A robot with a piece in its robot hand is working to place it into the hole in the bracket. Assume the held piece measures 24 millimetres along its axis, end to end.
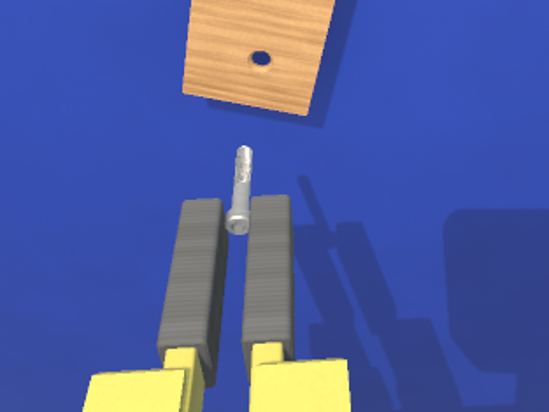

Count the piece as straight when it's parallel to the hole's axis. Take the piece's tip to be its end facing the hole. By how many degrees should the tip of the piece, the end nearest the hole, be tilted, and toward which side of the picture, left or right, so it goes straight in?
5° to the right

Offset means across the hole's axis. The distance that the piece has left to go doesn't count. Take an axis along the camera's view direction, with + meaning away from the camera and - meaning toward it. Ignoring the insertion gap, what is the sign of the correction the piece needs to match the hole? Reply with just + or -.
-

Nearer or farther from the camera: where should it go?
nearer
